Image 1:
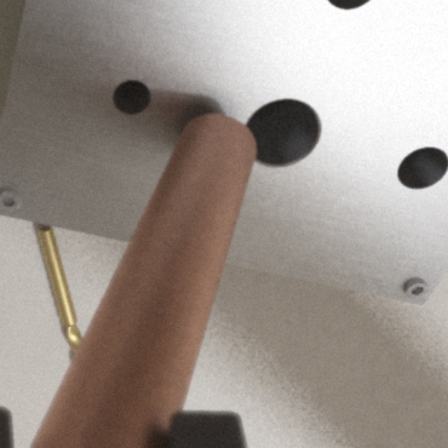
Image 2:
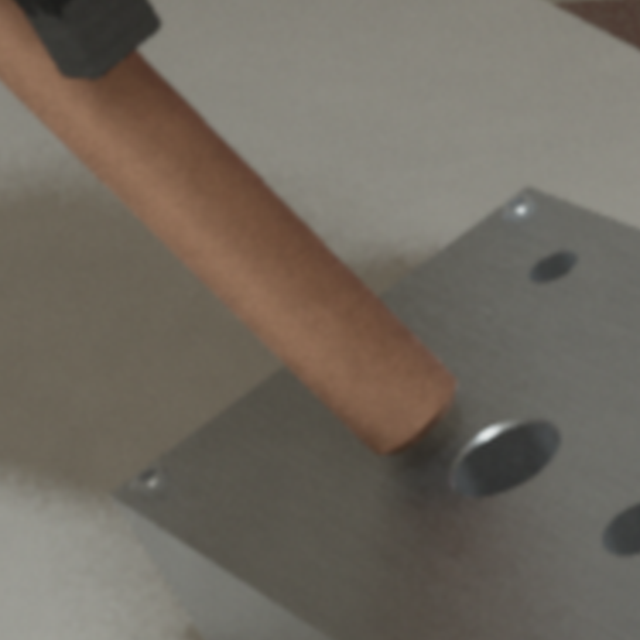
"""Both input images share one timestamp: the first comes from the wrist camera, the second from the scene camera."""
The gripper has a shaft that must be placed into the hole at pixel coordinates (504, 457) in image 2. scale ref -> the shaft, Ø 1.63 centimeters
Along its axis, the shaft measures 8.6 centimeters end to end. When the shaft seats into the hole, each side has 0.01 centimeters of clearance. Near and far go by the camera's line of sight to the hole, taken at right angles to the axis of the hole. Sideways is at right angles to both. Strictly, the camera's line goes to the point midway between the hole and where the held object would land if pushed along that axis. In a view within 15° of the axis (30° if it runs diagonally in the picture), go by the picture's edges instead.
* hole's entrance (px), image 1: [281, 134]
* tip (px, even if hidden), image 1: [219, 142]
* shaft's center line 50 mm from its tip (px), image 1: [154, 312]
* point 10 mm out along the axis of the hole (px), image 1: [294, 156]
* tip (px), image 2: [422, 422]
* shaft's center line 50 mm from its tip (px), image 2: [176, 173]
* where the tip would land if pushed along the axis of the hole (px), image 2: [435, 445]
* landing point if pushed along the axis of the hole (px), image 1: [216, 133]

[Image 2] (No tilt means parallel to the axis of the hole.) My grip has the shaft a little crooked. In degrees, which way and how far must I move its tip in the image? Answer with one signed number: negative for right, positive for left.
15°

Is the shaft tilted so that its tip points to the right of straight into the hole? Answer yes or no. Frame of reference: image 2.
yes

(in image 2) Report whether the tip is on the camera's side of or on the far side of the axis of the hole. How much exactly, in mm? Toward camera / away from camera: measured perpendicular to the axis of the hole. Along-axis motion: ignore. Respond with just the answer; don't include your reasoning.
far side, 12.2 mm

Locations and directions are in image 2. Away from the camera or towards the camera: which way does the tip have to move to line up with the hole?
towards

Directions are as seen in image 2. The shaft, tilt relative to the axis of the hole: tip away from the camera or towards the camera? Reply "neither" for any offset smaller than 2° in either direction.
towards

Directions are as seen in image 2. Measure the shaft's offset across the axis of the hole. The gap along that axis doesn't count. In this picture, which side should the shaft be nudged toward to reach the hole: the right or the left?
It should be nudged toward the right.

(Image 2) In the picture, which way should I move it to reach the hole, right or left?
right
